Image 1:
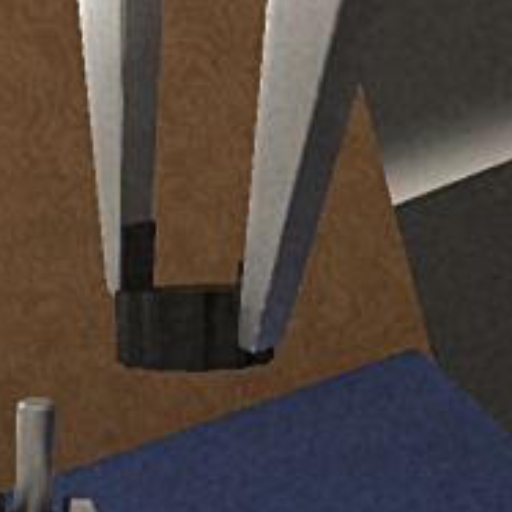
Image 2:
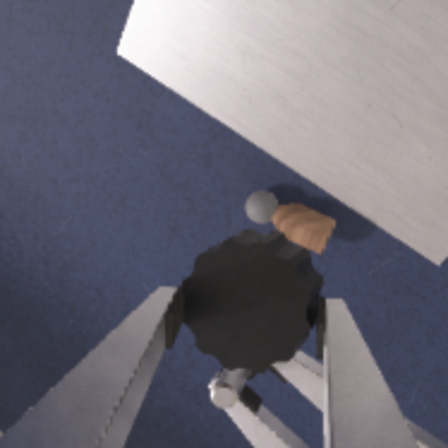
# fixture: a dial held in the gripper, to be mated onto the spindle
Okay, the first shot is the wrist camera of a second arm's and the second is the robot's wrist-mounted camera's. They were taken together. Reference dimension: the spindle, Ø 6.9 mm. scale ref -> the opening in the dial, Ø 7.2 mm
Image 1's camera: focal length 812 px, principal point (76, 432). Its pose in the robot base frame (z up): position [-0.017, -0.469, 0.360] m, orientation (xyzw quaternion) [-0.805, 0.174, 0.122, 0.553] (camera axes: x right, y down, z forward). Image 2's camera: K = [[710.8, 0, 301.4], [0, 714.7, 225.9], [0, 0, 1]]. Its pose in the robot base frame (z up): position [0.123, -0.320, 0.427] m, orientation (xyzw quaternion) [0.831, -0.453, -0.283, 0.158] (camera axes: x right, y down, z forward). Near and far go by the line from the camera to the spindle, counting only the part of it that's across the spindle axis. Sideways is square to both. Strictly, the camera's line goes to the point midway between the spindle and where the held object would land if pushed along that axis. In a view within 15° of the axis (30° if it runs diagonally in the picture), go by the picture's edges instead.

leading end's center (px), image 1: (194, 360)
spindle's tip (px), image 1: (36, 401)
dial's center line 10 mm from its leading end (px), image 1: (193, 307)
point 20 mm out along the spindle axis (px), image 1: (39, 291)
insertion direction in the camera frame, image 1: [-0.04, 0.94, 0.32]
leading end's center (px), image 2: (262, 291)
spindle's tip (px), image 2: (223, 397)
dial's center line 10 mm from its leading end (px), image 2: (249, 302)
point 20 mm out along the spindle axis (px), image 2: (204, 434)
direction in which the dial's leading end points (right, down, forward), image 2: [0.24, -0.17, 0.96]
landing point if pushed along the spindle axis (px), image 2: (267, 284)
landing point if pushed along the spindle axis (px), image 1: (191, 391)

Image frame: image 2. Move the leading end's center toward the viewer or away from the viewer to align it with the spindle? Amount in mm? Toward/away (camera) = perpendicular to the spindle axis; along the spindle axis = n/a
31.3 mm away

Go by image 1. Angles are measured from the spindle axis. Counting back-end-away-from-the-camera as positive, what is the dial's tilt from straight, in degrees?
6 degrees

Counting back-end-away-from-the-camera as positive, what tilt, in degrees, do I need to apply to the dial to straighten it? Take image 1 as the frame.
-6 degrees

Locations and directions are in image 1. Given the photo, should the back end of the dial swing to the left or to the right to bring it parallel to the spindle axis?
right

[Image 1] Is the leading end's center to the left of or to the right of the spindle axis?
right

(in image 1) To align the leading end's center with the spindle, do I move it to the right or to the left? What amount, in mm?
29.0 mm left
